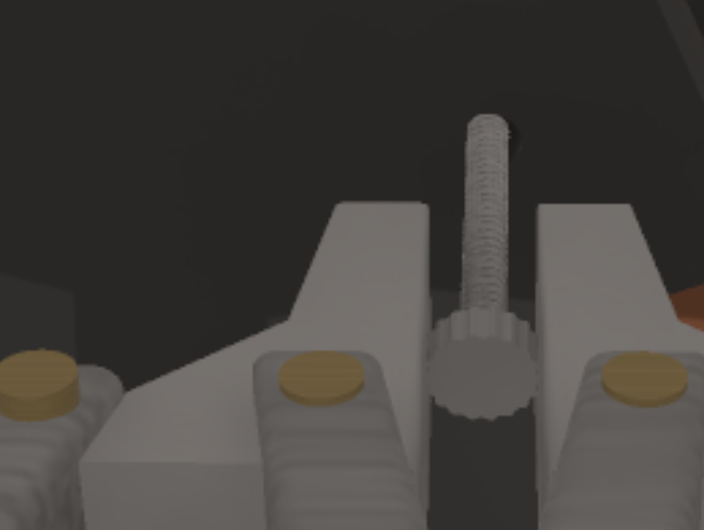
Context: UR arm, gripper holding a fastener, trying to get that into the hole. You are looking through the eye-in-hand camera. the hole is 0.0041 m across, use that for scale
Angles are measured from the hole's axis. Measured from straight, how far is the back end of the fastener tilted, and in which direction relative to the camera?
7°, away from the camera
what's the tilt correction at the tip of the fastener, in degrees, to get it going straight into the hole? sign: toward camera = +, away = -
-7°
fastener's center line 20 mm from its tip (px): [483, 323]
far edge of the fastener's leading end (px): [481, 144]
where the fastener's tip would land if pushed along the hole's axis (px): [494, 112]
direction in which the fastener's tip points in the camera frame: [0.03, -0.64, 0.77]
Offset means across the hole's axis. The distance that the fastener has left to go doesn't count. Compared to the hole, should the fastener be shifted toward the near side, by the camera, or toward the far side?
Toward the far side, 2 mm.
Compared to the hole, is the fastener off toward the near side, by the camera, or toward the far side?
Toward the near side, 2 mm.
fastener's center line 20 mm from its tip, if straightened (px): [432, 273]
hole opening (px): [493, 140]
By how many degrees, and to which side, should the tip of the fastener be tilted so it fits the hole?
12° to the right
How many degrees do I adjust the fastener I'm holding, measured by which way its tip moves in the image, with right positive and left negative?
12°
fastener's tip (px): [488, 128]
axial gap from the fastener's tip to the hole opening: 3 mm
